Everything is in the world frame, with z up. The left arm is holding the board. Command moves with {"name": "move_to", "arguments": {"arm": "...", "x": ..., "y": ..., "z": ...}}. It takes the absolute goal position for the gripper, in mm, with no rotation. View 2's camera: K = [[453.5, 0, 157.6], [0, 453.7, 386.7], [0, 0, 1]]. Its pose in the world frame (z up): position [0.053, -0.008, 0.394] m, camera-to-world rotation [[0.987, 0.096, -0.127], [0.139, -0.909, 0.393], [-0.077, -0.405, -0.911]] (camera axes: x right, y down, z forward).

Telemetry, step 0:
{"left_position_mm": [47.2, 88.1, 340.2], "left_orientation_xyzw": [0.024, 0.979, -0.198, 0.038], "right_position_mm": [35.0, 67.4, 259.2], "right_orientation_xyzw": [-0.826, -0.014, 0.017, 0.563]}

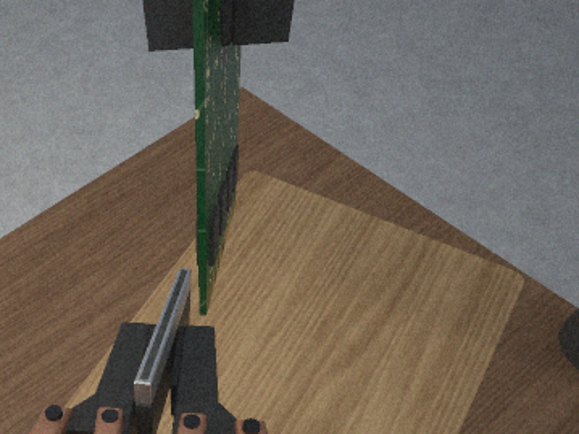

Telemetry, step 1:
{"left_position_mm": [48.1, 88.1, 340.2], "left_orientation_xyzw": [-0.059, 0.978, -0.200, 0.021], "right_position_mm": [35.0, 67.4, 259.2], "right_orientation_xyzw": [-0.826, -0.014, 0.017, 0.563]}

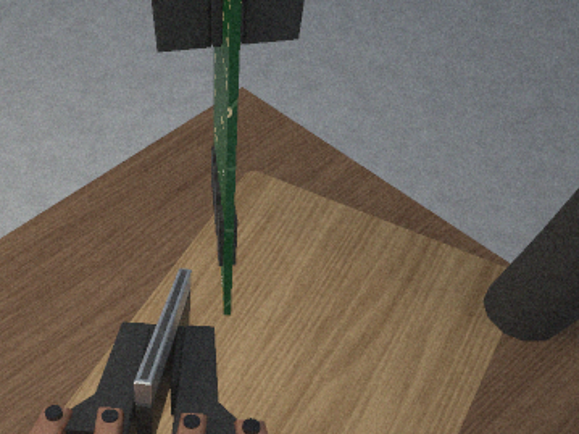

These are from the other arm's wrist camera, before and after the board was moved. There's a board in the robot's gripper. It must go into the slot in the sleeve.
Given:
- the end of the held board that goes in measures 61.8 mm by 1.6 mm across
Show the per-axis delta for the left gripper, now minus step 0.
[0.9, 0.0, 0.0]
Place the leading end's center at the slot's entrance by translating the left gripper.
{"name": "move_to", "arguments": {"arm": "left", "x": 33.6, "y": 79.8, "z": 319.3}}
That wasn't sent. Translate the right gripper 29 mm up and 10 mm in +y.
{"name": "move_to", "arguments": {"arm": "right", "x": 35.0, "y": 77.4, "z": 288.2}}
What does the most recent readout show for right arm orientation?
[-0.826, -0.014, 0.017, 0.563]
